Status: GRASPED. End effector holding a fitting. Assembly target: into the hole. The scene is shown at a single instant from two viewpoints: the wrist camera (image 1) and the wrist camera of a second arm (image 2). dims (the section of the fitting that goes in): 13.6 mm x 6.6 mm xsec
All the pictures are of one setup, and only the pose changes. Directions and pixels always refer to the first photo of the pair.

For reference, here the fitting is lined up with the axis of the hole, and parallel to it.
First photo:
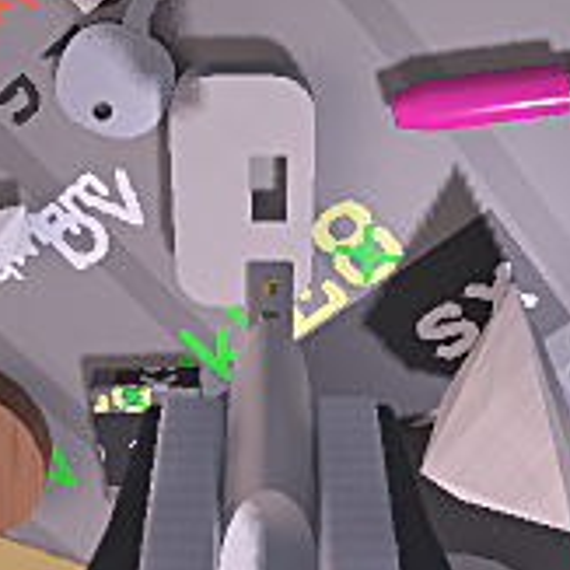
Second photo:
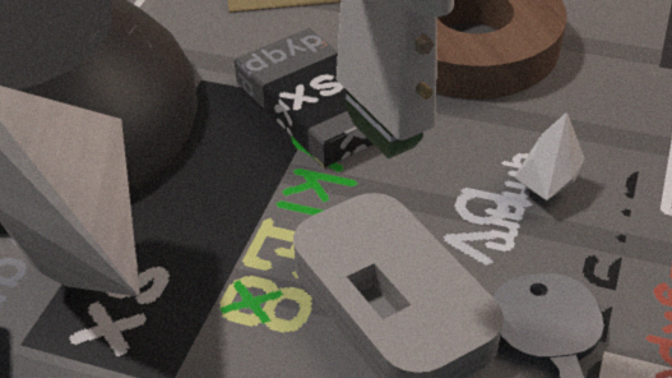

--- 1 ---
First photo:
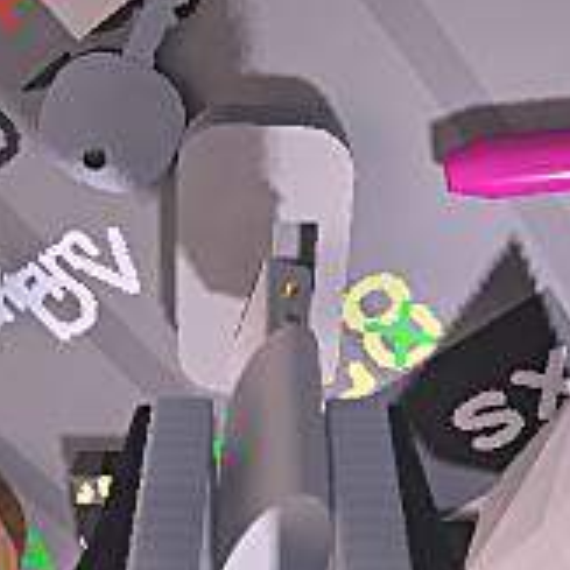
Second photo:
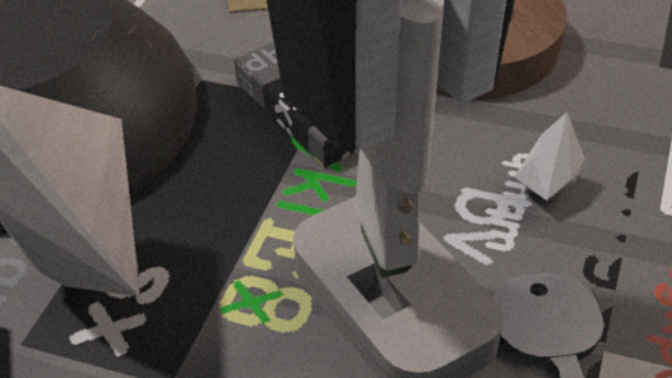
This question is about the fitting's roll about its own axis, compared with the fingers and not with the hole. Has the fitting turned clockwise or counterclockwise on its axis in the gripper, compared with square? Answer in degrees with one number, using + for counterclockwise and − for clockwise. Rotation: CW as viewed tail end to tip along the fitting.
-17
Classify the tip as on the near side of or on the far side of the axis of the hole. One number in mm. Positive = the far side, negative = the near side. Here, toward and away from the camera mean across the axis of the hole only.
3.2
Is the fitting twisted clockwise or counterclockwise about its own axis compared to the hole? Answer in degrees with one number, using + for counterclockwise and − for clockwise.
-15
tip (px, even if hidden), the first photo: (269, 294)
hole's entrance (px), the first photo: (293, 261)
